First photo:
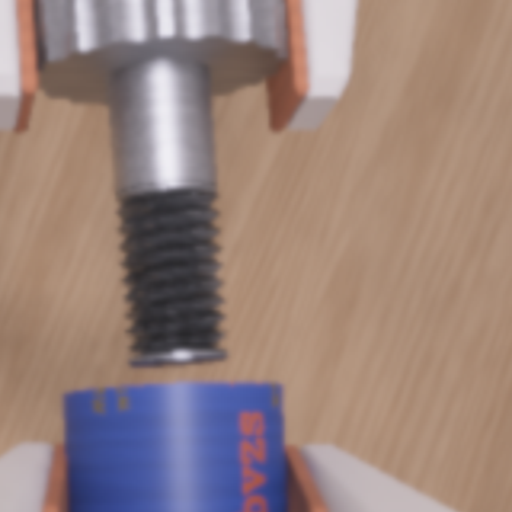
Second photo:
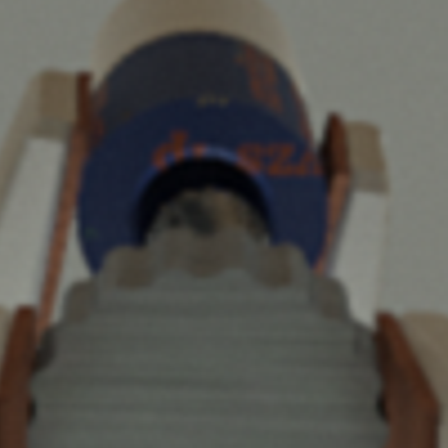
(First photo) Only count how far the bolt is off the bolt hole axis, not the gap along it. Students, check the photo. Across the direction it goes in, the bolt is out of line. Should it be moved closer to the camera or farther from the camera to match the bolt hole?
Farther

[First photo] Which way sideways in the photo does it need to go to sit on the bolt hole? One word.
left

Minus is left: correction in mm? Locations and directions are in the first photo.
-0.8 mm

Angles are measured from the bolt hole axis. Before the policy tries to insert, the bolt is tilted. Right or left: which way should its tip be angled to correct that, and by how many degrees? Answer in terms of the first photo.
Left, 2 degrees
